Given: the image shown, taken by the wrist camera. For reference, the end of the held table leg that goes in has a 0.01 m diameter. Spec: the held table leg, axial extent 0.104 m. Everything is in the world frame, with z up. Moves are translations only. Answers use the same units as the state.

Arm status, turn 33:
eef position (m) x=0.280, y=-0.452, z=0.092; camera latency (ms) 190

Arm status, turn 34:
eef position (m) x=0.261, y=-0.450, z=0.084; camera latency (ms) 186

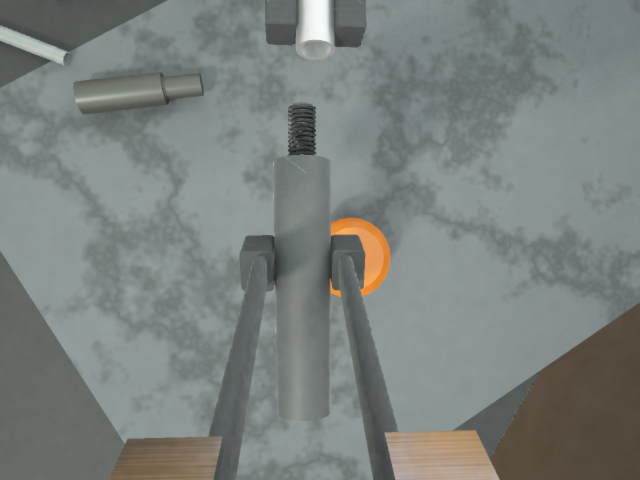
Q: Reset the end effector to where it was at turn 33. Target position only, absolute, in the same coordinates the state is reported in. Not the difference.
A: x=0.280, y=-0.452, z=0.092

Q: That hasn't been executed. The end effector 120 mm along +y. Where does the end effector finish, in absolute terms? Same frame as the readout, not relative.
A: x=0.261, y=-0.330, z=0.084
